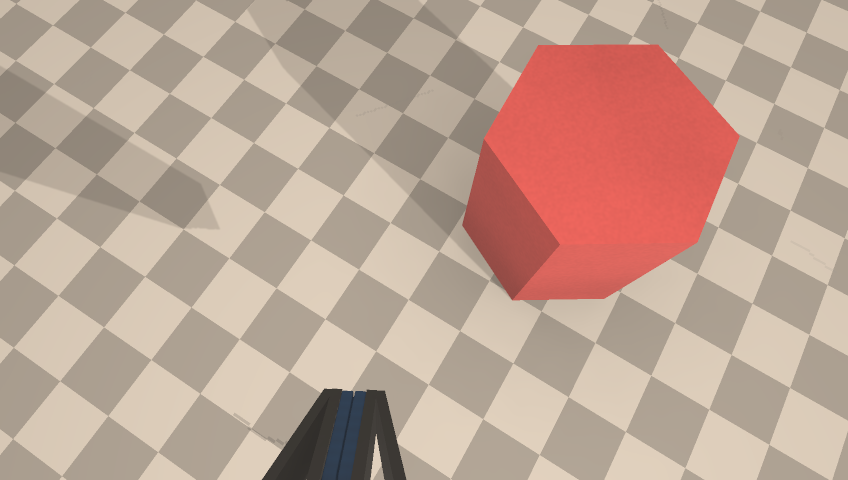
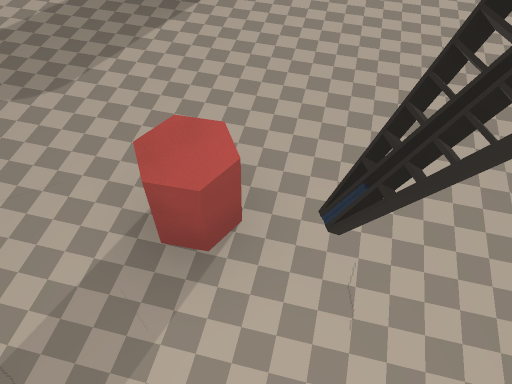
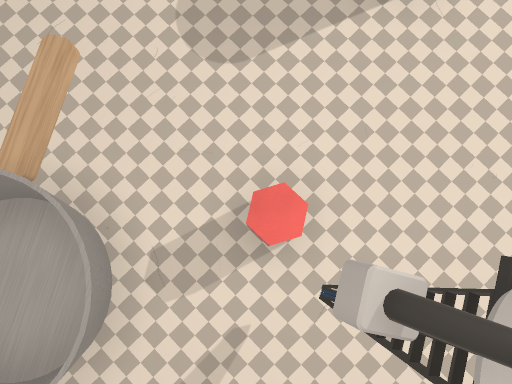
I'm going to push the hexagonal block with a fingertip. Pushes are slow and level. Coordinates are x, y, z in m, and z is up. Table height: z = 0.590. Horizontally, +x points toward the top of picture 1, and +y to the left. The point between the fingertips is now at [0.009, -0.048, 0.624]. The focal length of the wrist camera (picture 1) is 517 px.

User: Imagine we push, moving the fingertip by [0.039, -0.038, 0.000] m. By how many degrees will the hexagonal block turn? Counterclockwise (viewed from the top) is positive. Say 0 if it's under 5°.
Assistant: 0
